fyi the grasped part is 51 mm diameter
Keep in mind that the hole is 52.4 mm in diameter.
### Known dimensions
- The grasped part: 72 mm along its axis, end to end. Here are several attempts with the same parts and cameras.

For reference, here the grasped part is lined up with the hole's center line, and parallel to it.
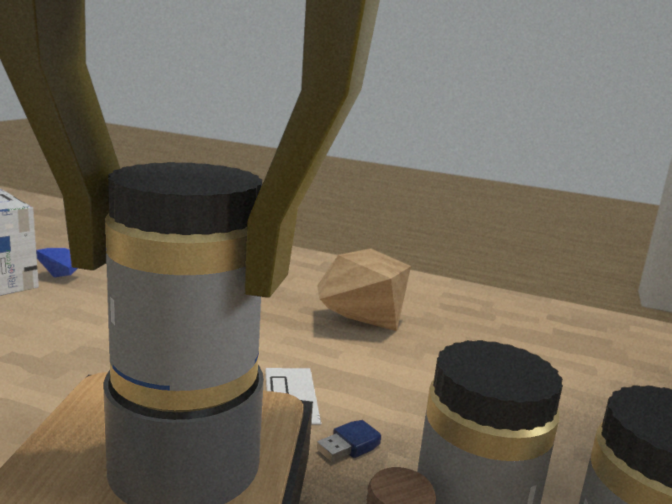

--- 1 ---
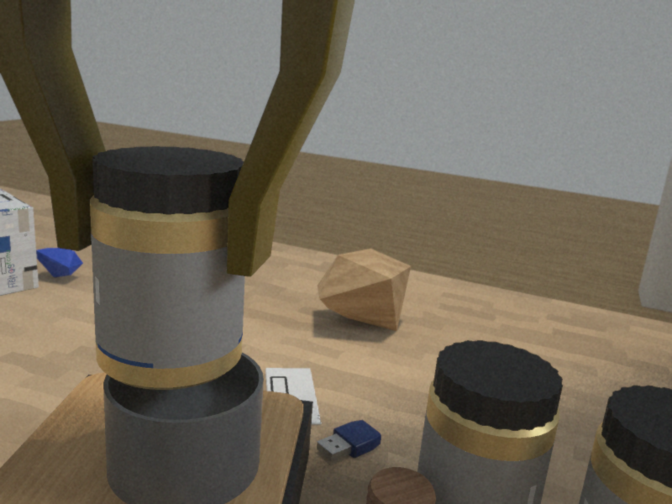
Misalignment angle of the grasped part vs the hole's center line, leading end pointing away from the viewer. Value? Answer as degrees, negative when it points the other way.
0
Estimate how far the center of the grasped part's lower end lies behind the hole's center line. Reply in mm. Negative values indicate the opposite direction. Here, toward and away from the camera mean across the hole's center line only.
6.9
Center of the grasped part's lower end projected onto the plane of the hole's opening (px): [171, 368]
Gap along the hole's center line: 5.4 mm

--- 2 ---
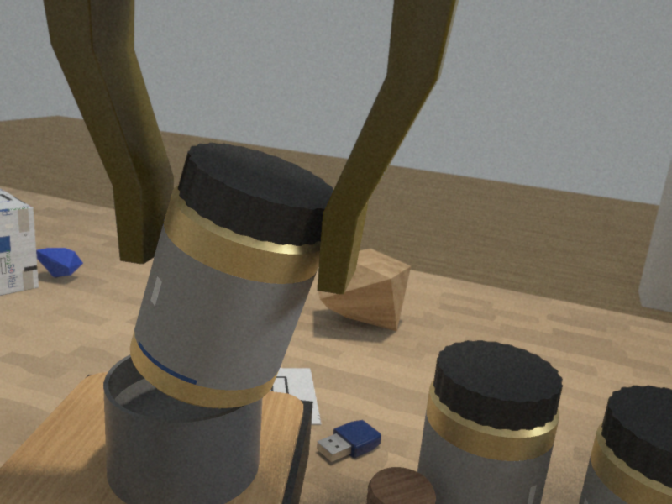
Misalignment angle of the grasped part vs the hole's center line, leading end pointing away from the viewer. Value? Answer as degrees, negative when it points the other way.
7
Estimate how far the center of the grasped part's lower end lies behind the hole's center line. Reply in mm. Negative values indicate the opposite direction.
-5.4
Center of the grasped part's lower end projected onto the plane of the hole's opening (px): [203, 384]
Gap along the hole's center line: 8.7 mm

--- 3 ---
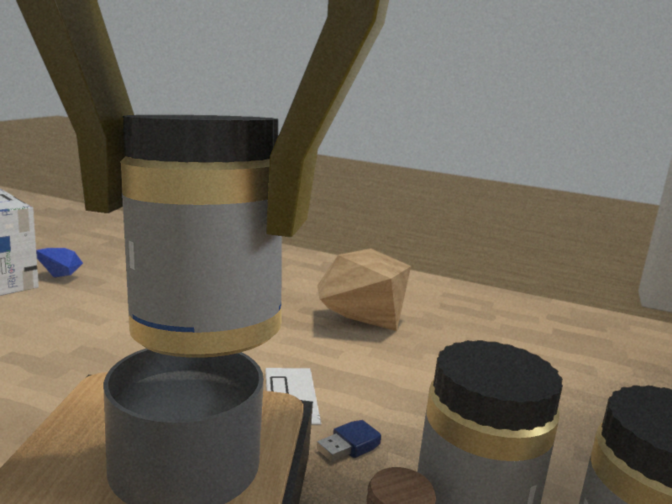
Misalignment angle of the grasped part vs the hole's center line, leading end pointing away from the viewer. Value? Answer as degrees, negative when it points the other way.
-5
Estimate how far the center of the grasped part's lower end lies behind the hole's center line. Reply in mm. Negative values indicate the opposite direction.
-3.8
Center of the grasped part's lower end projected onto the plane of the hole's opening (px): [206, 382]
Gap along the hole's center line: 20.5 mm

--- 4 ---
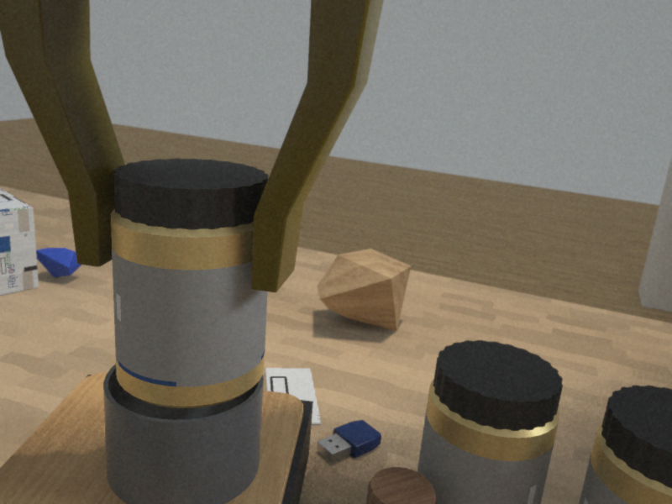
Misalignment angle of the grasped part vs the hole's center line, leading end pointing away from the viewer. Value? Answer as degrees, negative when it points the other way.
0
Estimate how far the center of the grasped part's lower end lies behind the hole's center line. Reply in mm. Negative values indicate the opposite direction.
-1.0
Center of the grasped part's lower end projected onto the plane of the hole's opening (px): [191, 378]
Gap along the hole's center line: 2.8 mm

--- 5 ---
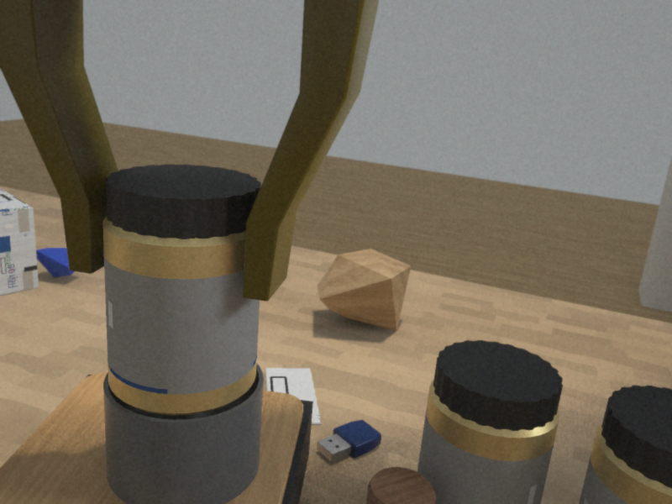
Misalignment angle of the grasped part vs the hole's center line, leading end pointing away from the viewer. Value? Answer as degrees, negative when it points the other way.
0
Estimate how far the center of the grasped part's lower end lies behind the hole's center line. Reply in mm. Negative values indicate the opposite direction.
-0.4
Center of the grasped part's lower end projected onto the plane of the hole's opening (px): [184, 378]
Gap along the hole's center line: 0.3 mm

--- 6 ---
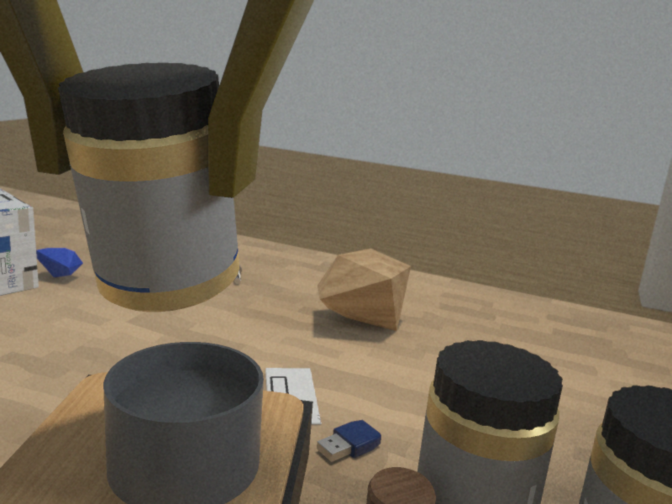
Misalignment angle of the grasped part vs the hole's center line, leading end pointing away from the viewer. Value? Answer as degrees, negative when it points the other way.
9
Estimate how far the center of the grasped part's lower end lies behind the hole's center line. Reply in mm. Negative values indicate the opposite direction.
18.9
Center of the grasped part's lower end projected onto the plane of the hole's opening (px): [170, 352]
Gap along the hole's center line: 31.8 mm

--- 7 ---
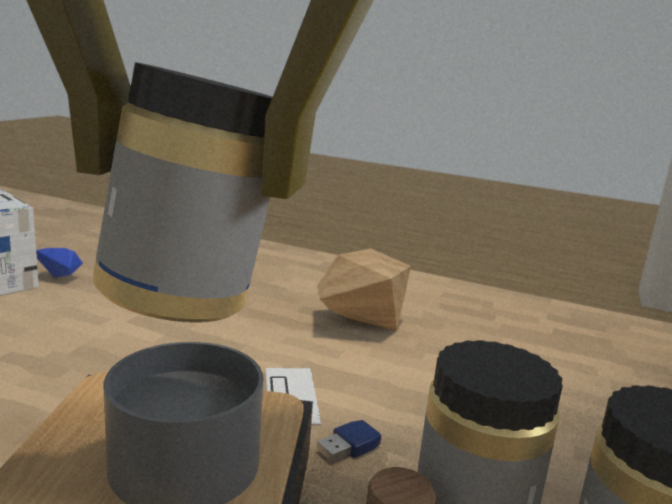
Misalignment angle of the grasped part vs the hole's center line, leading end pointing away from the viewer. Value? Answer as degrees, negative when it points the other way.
-2
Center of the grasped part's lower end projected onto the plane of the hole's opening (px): [170, 377]
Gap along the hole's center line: 32.5 mm
